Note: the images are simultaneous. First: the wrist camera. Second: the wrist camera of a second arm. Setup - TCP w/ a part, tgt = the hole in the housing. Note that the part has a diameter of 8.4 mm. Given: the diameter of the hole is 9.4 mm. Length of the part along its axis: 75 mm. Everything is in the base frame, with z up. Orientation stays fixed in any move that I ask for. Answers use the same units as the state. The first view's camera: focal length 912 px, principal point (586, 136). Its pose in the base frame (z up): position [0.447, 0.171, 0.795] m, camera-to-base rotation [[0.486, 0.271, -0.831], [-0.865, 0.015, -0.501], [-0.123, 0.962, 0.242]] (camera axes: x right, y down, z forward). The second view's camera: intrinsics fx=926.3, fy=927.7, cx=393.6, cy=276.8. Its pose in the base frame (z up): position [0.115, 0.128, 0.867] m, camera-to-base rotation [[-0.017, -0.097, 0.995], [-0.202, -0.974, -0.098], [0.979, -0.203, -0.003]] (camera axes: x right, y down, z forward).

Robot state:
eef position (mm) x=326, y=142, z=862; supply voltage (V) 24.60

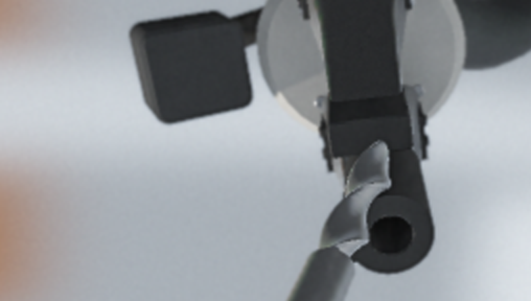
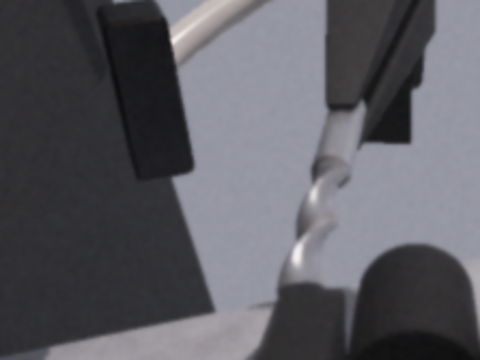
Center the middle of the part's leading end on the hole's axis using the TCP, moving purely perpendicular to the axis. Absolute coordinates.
x=325, y=138, z=881
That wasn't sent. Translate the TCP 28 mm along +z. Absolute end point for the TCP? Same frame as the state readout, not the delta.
x=326, y=142, z=890
